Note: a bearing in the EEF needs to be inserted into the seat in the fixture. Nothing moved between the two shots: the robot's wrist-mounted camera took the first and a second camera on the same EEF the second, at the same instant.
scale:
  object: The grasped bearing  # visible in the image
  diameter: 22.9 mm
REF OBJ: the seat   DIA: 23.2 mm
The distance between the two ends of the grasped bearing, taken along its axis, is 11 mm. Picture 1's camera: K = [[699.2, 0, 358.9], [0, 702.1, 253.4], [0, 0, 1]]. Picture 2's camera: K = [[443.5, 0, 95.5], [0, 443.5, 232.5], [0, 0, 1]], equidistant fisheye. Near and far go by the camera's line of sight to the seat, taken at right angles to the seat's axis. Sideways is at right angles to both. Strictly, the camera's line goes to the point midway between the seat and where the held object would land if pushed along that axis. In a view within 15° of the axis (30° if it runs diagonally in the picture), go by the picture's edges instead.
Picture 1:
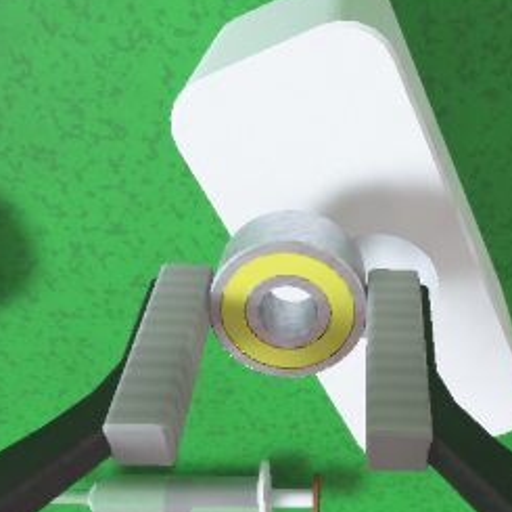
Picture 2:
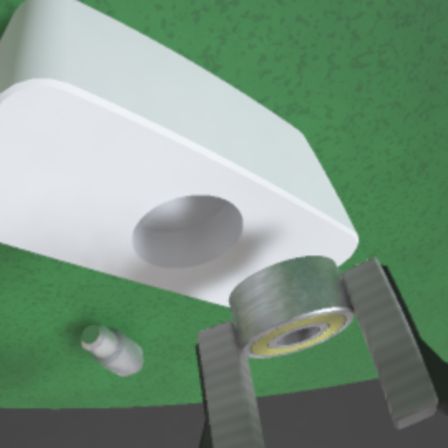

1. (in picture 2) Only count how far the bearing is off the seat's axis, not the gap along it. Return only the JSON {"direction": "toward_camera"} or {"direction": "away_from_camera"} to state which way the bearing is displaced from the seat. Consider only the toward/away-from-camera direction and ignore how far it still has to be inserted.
{"direction": "away_from_camera"}

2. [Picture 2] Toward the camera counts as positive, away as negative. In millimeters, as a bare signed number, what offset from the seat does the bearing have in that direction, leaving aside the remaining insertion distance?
-8

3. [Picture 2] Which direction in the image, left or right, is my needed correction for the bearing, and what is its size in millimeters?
Left, 15 mm

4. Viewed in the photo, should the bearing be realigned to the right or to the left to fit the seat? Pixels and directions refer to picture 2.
Left

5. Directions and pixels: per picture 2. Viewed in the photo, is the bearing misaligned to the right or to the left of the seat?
Right

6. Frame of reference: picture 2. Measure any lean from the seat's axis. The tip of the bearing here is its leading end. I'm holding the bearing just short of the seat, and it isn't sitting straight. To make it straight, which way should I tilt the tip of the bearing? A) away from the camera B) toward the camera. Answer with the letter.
A
